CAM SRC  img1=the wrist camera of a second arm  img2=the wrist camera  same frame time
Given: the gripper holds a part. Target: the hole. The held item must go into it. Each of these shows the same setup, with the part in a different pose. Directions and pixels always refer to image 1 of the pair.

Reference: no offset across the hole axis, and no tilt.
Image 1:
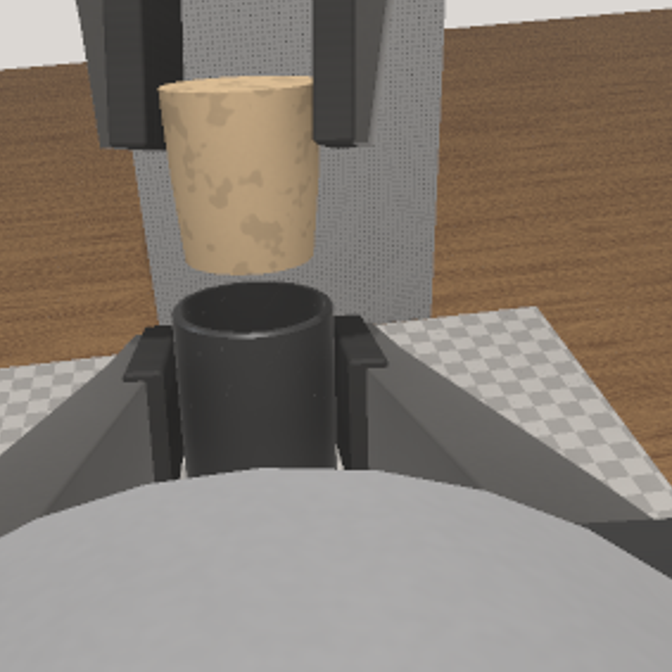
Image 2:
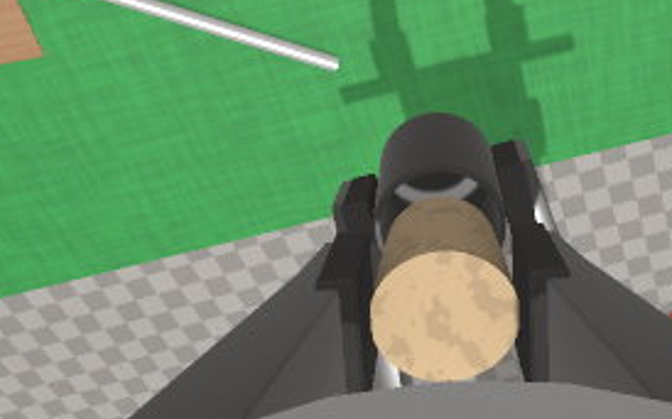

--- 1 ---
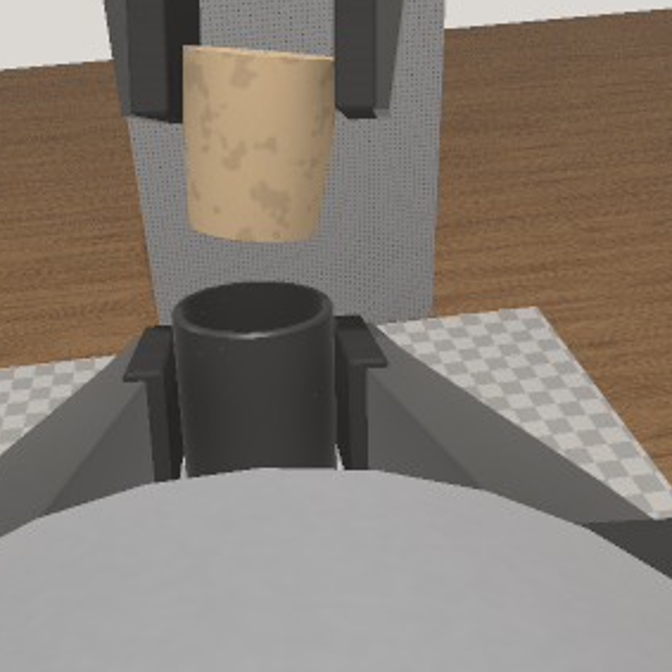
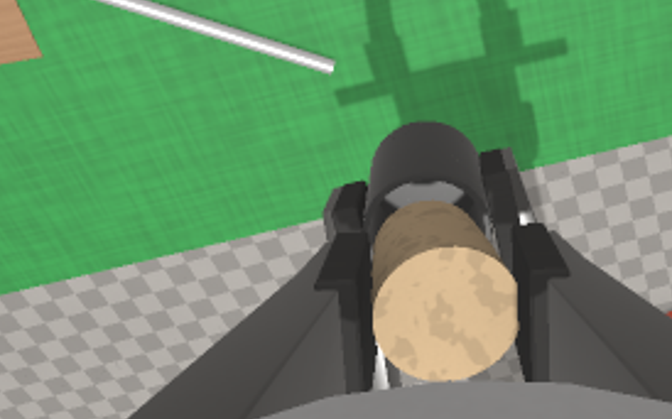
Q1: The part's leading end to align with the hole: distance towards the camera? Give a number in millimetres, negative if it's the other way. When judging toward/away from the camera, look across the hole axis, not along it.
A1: 2.3

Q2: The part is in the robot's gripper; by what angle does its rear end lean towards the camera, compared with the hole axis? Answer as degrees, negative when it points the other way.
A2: -1

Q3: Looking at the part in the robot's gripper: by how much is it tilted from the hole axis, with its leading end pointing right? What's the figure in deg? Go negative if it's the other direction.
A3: -7

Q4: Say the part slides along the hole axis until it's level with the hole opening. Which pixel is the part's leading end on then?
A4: (255, 300)
